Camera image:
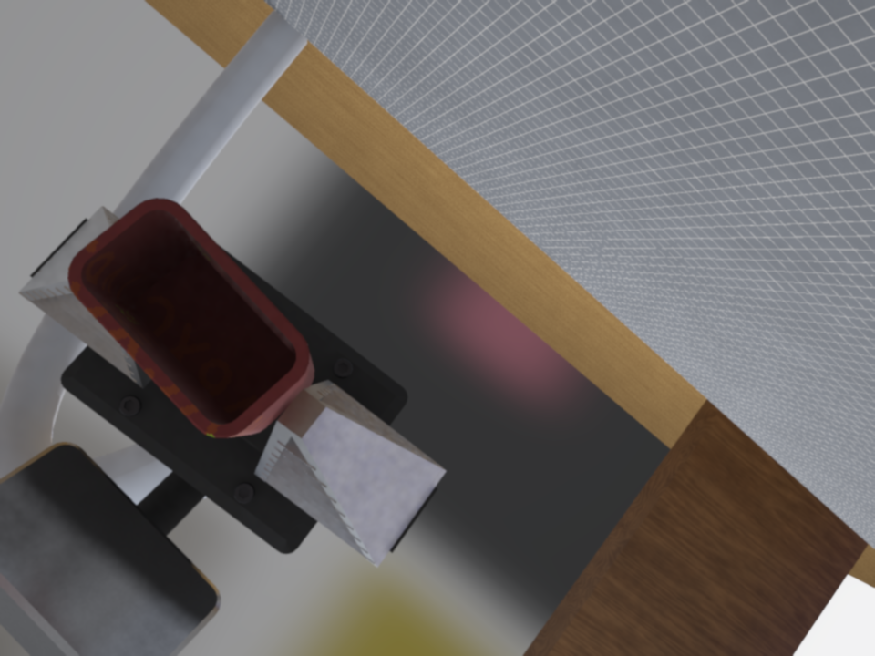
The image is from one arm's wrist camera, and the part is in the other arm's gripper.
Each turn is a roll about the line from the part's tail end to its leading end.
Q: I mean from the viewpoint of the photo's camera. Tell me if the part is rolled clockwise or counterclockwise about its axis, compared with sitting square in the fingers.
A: Clockwise
